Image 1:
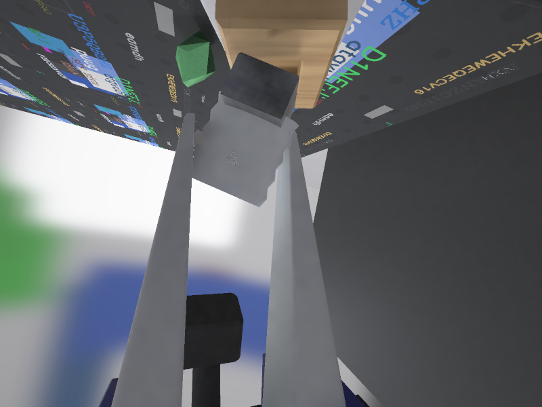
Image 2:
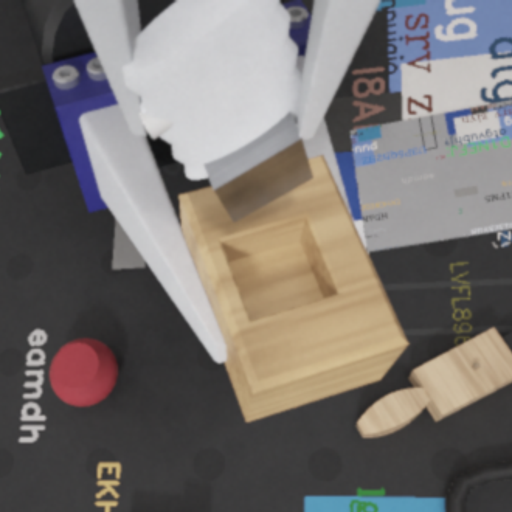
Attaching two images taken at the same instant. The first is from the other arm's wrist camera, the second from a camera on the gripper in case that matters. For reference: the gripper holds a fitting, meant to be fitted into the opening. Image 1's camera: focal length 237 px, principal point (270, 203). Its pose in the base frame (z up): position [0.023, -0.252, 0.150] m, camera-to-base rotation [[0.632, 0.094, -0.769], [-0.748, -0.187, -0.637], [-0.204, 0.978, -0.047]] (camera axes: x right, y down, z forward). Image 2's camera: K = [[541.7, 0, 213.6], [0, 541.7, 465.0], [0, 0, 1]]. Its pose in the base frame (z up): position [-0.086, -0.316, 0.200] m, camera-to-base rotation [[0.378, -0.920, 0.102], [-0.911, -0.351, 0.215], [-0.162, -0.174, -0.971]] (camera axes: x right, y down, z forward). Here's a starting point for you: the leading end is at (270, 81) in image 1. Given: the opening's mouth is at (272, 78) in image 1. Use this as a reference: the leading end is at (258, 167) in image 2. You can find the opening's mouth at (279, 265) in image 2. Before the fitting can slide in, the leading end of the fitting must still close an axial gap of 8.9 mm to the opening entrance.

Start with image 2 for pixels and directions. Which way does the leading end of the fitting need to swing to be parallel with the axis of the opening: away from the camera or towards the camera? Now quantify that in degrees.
11° towards

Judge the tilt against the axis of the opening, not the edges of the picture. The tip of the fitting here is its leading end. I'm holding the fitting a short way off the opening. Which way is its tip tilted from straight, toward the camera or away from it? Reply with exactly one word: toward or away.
away

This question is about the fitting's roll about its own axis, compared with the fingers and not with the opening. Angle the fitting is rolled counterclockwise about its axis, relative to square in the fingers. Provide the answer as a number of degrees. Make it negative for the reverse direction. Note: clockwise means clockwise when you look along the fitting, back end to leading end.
22

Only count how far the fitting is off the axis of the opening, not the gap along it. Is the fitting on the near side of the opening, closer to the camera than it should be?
No

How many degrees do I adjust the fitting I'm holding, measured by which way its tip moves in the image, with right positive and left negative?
-19°

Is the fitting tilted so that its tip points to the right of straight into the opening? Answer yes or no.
yes

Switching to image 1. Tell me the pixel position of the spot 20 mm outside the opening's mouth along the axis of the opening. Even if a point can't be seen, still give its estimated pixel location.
(270, 141)

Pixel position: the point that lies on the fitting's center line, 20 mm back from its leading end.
(239, 153)

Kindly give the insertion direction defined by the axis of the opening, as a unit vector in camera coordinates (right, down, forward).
[0.03, -1.00, 0.05]

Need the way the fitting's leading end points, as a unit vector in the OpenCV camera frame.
[0.40, -0.92, 0.03]

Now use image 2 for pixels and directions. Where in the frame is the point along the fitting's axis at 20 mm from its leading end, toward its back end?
(220, 81)

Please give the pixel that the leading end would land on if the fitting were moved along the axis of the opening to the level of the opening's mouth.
(254, 203)

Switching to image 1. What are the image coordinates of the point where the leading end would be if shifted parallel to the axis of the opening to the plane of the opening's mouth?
(271, 47)
